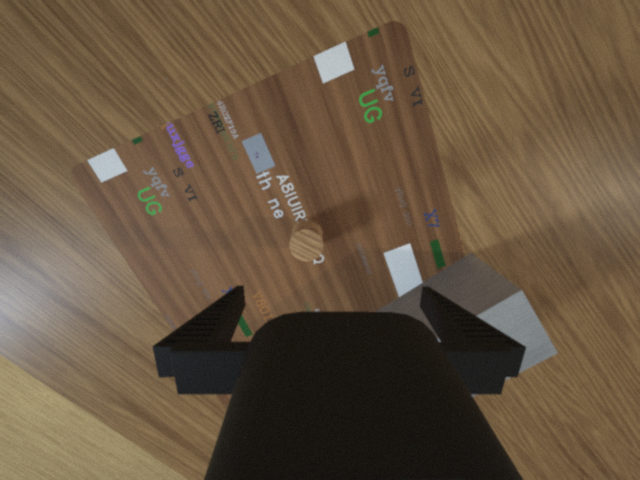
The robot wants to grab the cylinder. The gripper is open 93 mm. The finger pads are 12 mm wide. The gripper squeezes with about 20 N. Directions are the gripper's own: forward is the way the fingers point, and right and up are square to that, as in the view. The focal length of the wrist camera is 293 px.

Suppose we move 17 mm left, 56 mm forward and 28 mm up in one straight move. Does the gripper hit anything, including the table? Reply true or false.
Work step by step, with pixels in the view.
Path of the gripper's tip: [333, 296] to [305, 218]
Height above the table: 73 mm to 17 mm
Nothing is in the way.
Answer: false

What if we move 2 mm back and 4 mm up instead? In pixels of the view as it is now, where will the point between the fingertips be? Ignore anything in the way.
[333, 292]
